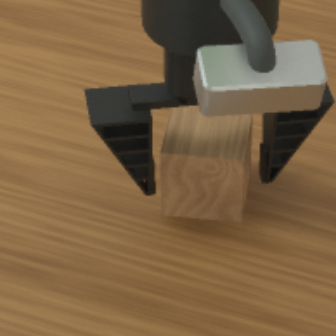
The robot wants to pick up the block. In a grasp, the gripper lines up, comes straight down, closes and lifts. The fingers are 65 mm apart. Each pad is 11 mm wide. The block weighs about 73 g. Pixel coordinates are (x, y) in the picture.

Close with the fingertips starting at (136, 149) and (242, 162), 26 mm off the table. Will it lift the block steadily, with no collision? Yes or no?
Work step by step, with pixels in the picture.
Way in: a finger hits the block at (247, 129).
Answer: No
